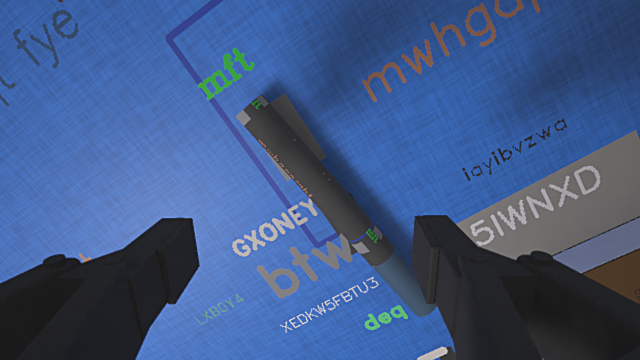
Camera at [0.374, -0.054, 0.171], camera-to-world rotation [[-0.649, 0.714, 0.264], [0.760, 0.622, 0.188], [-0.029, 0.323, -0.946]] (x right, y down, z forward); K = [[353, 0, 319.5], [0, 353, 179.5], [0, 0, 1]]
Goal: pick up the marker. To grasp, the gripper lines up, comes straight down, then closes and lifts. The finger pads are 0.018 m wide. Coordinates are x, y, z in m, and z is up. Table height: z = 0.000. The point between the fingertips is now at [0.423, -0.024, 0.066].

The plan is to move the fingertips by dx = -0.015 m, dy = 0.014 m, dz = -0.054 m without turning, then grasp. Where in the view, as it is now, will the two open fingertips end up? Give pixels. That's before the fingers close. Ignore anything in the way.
[278, 183] and [430, 181]

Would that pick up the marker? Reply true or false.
false

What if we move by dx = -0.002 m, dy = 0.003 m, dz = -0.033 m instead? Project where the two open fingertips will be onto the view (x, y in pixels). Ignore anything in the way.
[233, 205] and [403, 203]
